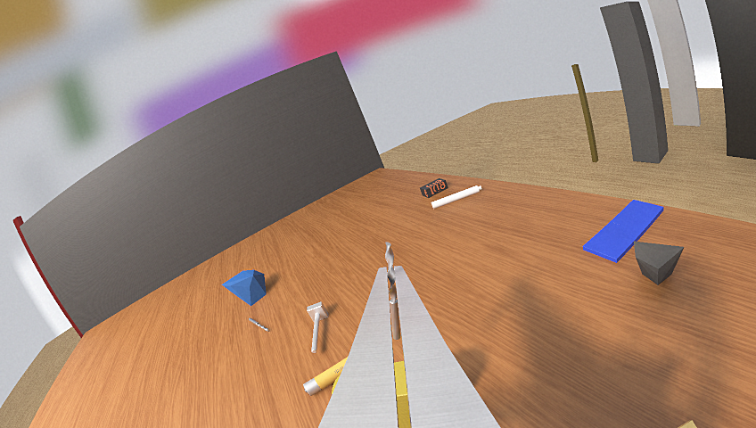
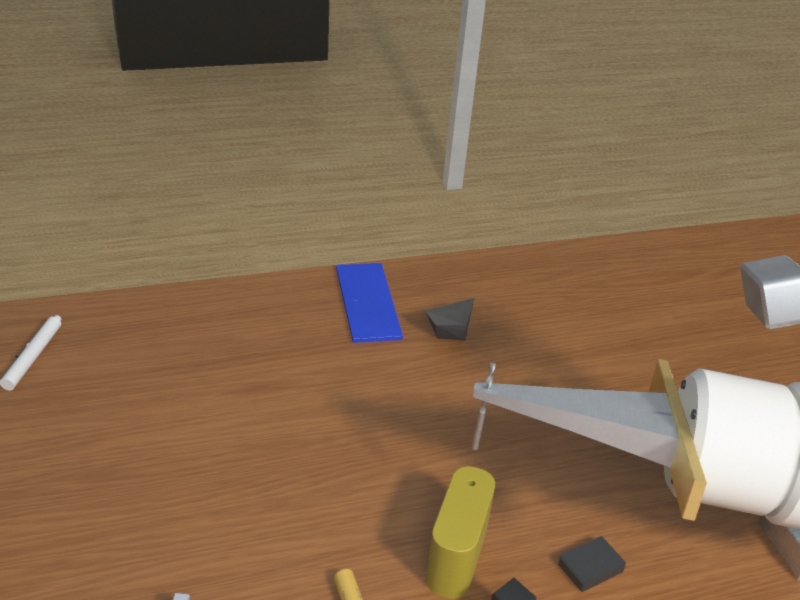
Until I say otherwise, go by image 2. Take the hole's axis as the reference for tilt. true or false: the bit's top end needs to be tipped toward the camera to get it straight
true
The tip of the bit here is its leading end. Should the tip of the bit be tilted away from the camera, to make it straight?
Yes
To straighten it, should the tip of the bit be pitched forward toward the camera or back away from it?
The tip should be pitched back away from the camera.
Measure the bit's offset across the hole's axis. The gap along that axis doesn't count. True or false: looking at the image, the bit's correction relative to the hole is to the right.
True
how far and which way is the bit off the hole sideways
1.4 mm left
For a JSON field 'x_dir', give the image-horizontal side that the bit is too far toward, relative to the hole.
left
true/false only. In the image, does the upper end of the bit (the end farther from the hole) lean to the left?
false
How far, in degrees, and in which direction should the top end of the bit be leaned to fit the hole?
2.2° to the left
